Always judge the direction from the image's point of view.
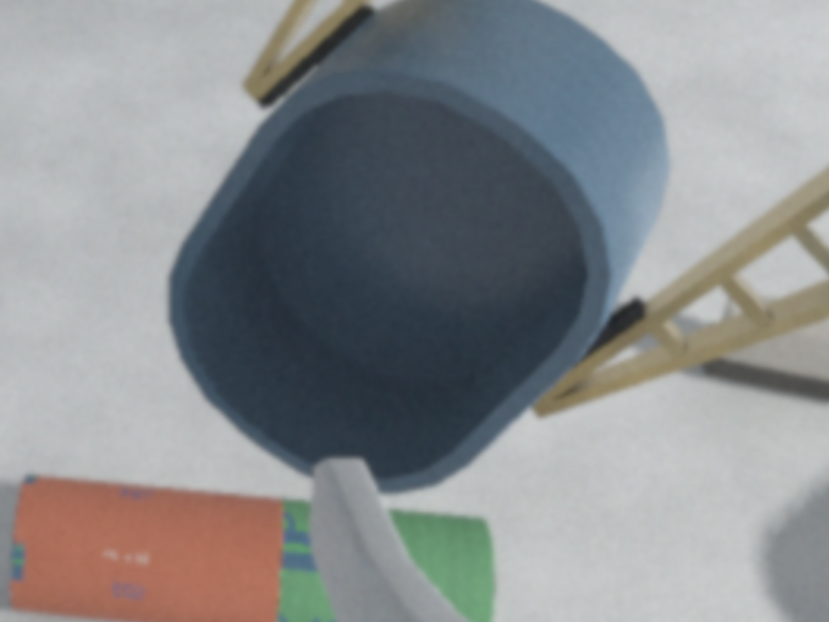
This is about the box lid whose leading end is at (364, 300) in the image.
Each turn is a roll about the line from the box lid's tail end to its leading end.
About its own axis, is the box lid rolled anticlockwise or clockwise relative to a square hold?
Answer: Anticlockwise
